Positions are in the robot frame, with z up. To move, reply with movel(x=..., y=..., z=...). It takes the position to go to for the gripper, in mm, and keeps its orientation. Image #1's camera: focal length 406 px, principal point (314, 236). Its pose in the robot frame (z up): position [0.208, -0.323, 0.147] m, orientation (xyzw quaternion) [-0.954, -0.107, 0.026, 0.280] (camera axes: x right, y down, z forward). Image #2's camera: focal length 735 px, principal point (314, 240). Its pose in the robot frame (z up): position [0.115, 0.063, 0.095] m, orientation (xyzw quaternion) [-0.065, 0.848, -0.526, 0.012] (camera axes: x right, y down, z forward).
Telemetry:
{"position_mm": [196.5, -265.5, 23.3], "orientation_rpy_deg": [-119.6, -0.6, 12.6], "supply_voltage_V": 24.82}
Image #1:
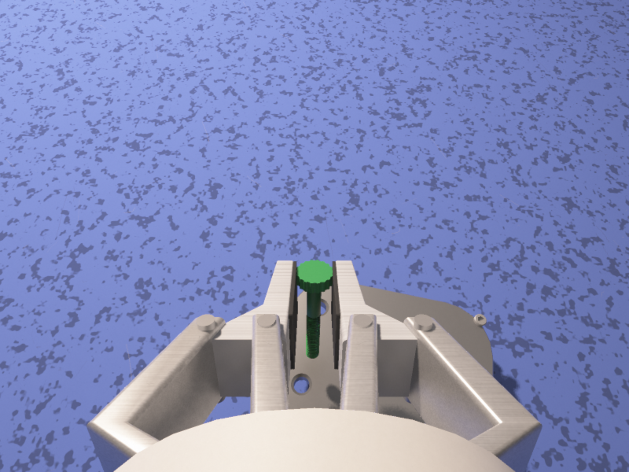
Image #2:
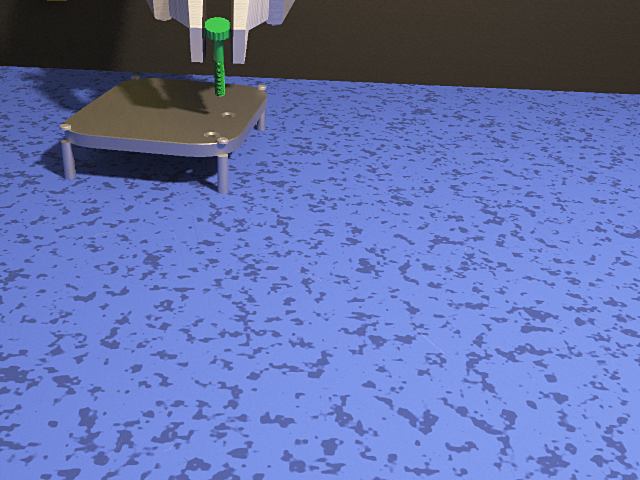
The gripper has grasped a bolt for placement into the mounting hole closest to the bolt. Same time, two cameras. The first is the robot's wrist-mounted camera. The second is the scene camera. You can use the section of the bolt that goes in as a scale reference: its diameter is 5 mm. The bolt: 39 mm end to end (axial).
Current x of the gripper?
196.5 mm
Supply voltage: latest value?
24.82 V
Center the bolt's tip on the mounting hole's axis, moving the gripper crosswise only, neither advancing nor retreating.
movel(x=194.2, y=-274.1, z=23.3)
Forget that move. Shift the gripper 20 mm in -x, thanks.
movel(x=176.5, y=-265.5, z=23.3)
